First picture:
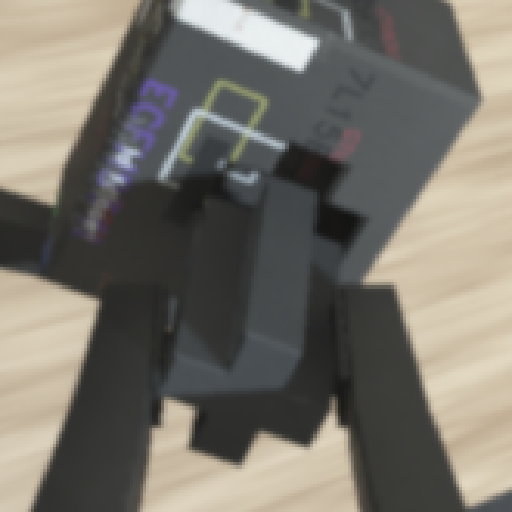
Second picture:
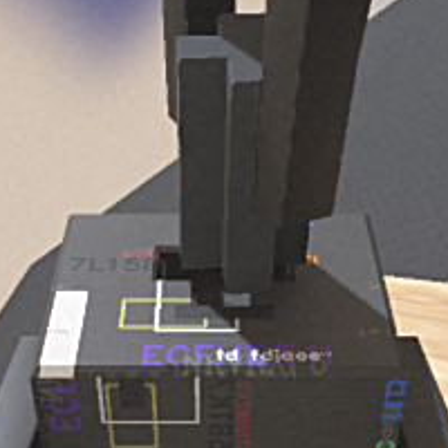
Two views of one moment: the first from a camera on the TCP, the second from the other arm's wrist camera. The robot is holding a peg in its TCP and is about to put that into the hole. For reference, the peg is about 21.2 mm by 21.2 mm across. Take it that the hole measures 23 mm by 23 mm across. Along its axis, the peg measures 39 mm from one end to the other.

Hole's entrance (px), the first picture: (281, 215)
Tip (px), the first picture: (266, 238)
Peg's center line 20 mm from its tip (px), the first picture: (255, 316)
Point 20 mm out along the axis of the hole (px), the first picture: (285, 295)
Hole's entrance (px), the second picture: (223, 262)
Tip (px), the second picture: (241, 254)
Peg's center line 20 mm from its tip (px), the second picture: (246, 156)
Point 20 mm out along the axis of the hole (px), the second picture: (223, 160)
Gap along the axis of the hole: 2.4 mm
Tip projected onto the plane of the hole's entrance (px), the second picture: (241, 265)
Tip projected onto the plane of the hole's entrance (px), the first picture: (266, 229)

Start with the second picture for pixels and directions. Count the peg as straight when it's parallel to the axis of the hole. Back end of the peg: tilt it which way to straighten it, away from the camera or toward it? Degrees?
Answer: Away from the camera, 6°

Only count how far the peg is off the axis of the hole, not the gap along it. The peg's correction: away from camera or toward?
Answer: Away from the camera.

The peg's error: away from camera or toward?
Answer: Toward the camera.

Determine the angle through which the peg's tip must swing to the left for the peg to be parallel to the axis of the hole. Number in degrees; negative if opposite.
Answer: -1

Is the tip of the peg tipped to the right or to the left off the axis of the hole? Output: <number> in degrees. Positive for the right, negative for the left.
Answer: -1

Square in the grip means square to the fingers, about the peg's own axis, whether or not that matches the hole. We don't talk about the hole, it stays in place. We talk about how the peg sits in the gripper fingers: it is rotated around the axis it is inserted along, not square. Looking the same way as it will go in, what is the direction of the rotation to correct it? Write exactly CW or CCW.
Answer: CCW

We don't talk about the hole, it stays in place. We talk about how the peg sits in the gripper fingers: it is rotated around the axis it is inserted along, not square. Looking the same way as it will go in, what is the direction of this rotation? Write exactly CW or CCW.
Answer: CW

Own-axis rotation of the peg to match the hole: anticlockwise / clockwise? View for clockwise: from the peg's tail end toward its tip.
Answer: Clockwise

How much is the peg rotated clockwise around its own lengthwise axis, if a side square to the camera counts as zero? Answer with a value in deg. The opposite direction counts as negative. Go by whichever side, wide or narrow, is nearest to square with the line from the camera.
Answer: -7

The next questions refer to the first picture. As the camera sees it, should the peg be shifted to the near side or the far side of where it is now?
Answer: the near side

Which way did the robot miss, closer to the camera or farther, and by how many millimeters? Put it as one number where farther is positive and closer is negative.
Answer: +2.4 mm
